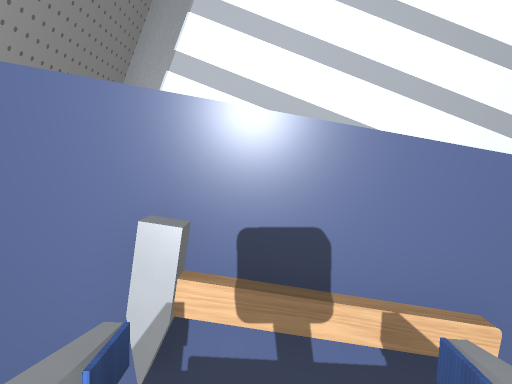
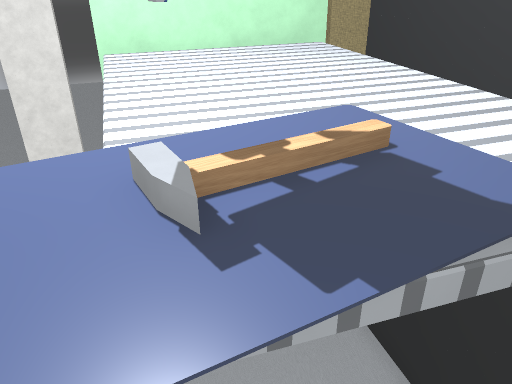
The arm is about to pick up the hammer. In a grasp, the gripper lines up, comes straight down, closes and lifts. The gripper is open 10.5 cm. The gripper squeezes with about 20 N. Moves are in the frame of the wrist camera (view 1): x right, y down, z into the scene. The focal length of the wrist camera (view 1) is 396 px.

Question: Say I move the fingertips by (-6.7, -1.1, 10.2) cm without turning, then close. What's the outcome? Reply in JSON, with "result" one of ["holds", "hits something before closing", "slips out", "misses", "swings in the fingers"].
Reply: {"result": "misses"}

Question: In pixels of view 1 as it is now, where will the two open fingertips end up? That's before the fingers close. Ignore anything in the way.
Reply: (72, 260) and (247, 268)

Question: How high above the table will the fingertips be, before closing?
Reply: 3.1 cm

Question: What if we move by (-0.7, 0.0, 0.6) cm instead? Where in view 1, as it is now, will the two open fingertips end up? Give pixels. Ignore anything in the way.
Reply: (114, 336) and (408, 351)

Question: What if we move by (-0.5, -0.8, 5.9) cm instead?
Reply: (158, 281) and (371, 291)

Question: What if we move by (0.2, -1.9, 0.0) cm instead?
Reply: (135, 288) and (443, 303)

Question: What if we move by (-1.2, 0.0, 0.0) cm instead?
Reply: (95, 343) and (402, 358)

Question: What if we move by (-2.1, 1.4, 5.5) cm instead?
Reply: (122, 328) and (340, 339)

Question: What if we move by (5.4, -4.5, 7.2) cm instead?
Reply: (276, 206) and (477, 215)
